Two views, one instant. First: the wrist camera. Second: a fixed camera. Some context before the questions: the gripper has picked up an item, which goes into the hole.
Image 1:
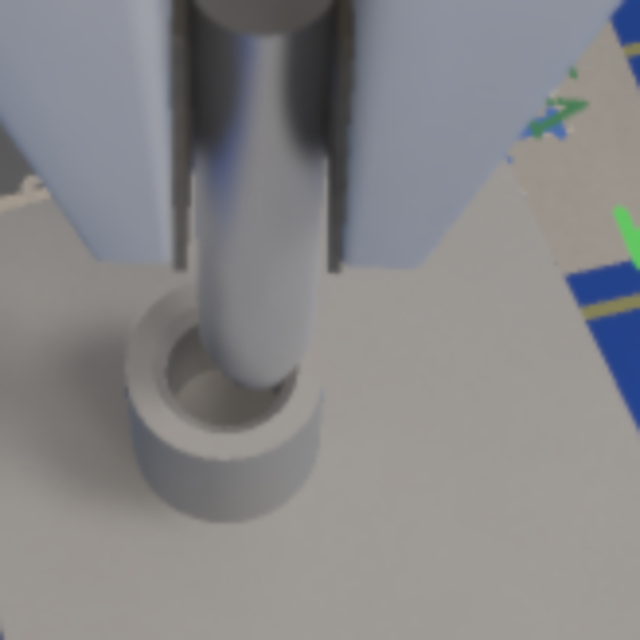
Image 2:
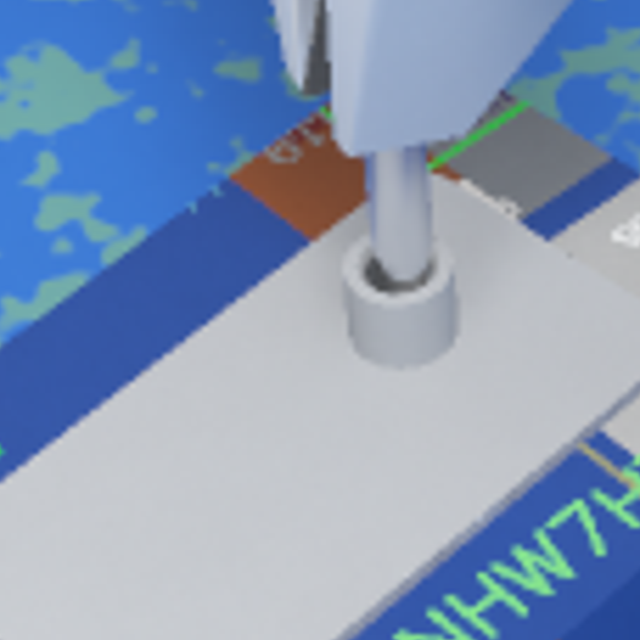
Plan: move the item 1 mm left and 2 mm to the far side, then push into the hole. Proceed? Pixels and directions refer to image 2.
Yes. It's already straight, so go ahead.
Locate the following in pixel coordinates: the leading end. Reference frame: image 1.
(255, 354)
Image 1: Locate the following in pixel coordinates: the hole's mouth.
(225, 365)
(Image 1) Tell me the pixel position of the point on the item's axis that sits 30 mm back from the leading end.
(261, 84)
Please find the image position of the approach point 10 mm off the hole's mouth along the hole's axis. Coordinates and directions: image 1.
(224, 289)
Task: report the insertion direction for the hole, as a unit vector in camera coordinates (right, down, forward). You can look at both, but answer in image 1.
[0.01, 0.57, 0.82]
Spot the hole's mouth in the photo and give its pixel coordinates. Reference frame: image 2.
(398, 265)
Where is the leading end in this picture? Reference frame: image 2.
(404, 265)
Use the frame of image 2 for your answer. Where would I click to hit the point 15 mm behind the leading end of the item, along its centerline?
(396, 167)
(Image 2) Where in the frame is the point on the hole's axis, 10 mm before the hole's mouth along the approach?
(392, 200)
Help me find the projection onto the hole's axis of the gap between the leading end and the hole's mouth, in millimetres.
2 mm
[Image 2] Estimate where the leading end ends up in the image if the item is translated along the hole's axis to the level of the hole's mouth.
(405, 276)
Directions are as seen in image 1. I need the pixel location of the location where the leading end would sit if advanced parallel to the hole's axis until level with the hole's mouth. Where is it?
(255, 366)
